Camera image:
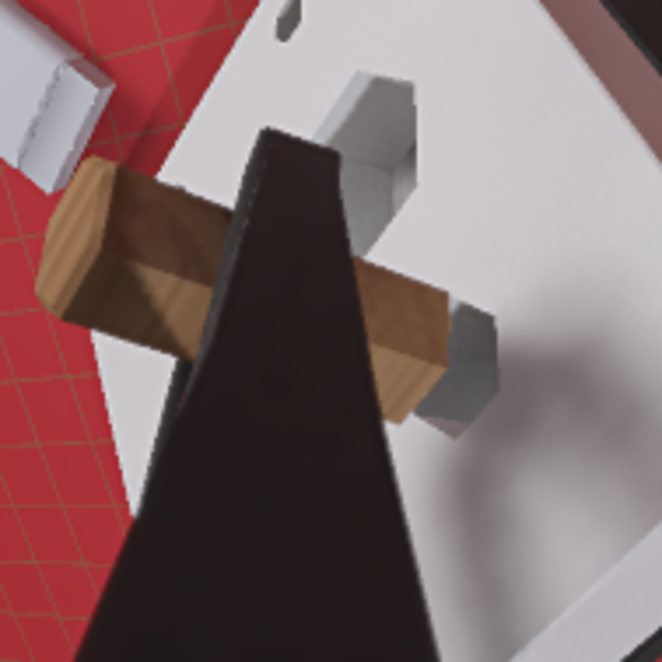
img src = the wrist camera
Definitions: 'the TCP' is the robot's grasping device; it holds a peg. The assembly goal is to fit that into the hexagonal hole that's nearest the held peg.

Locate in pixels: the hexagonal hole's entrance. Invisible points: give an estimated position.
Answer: (453, 367)
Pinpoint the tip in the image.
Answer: (410, 351)
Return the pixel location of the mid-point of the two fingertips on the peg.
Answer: (255, 256)
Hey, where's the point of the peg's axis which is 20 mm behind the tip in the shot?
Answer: (266, 302)
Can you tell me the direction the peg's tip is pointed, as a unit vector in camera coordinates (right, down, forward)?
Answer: [0.78, 0.33, 0.53]
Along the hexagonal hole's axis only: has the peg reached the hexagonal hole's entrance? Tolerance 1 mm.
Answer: no
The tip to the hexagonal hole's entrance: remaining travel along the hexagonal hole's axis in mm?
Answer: 13.1 mm
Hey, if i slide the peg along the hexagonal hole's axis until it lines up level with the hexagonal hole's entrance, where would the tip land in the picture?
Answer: (491, 366)
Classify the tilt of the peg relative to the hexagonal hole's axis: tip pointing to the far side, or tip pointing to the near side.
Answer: near side
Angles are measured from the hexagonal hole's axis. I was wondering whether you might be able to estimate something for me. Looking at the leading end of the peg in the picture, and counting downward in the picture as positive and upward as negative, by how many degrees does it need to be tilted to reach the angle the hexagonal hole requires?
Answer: -7°
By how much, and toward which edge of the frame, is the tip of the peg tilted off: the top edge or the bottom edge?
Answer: 7° toward the bottom edge
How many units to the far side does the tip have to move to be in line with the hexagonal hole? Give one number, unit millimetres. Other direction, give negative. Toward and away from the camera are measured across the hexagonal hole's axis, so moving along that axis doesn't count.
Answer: 7.4
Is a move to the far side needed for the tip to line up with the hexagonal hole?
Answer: yes
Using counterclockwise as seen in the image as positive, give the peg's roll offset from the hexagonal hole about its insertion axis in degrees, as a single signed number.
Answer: 3
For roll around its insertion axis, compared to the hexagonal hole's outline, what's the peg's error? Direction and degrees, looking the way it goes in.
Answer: Counterclockwise 3°
